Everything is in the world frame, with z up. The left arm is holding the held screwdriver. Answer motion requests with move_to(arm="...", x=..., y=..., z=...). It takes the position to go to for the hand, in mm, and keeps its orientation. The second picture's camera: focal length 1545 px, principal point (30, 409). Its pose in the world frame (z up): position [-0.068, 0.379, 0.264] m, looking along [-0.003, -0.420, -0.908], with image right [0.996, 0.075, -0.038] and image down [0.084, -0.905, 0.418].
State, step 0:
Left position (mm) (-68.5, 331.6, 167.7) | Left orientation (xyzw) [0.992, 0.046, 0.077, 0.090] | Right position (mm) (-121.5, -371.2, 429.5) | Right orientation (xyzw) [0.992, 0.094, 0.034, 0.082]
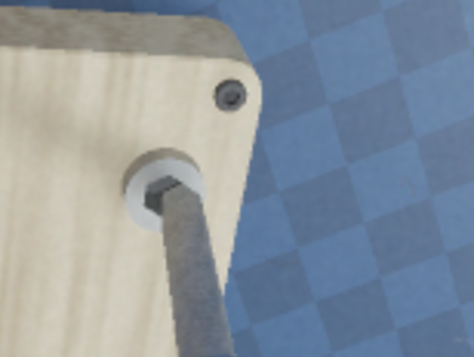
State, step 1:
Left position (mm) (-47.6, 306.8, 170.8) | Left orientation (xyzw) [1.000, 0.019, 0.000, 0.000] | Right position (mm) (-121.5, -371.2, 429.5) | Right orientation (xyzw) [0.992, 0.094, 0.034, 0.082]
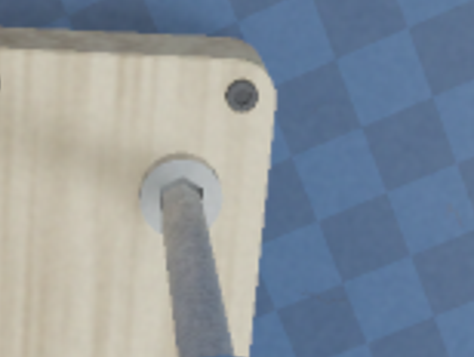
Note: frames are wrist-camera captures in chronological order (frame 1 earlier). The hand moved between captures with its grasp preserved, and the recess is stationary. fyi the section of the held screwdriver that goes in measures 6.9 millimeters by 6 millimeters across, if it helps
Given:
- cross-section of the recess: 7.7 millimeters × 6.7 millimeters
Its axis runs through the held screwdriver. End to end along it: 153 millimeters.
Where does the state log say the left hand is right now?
(-47.6, 306.8, 170.8)

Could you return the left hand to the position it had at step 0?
move_to(arm="left", x=-68.5, y=331.6, z=167.7)

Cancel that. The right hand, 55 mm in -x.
move_to(arm="right", x=-176.5, y=-371.2, z=429.5)
